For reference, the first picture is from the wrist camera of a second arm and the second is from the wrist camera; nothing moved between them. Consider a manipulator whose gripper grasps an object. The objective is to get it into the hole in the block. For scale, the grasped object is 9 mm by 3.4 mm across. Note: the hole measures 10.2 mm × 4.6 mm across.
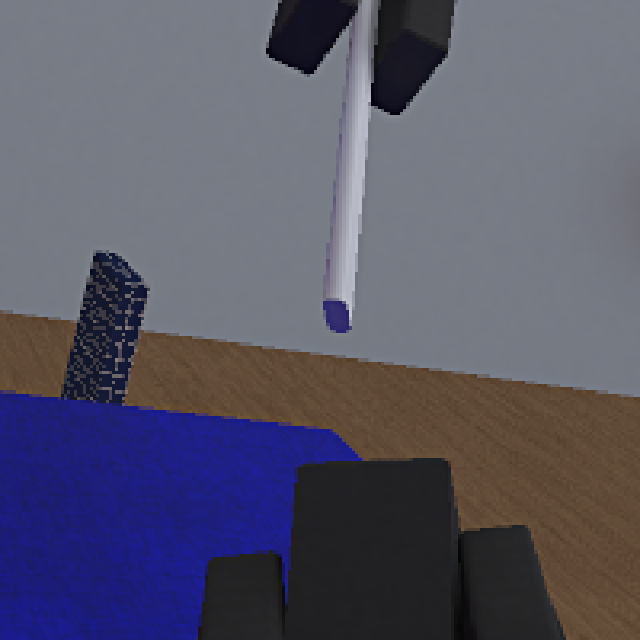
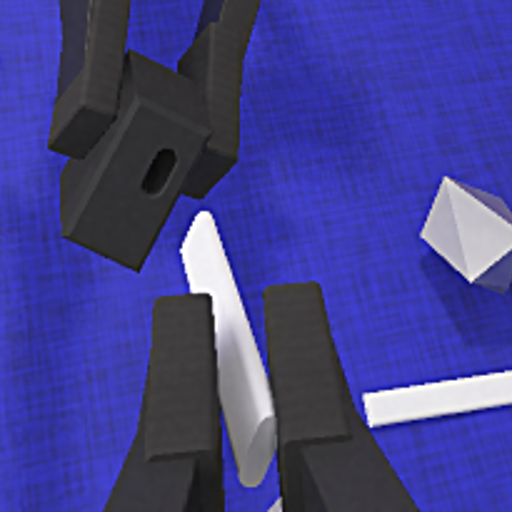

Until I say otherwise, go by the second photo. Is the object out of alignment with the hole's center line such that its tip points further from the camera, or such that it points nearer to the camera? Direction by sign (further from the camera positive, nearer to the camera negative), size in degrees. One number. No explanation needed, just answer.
5
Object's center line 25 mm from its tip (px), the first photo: (351, 162)
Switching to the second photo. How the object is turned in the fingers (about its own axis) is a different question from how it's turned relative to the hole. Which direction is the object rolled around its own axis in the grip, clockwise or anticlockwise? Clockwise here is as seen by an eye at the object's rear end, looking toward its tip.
Clockwise
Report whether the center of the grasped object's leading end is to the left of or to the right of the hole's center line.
Right
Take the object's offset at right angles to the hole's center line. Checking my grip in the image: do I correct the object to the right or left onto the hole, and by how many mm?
Left, 4.4 mm
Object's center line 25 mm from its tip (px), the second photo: (215, 296)
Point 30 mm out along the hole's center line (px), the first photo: (369, 297)
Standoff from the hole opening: 26.0 mm
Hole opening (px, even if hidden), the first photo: (362, 507)
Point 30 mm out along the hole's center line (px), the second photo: (174, 246)
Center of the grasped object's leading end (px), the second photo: (197, 235)
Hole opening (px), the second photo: (159, 172)
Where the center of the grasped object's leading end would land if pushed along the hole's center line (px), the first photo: (326, 500)
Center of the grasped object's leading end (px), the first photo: (337, 315)
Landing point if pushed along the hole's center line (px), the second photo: (181, 173)
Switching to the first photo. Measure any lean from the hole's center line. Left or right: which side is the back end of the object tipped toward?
Right
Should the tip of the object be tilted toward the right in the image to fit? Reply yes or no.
yes
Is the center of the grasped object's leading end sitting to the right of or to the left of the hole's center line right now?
Left
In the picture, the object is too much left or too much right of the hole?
Too much left
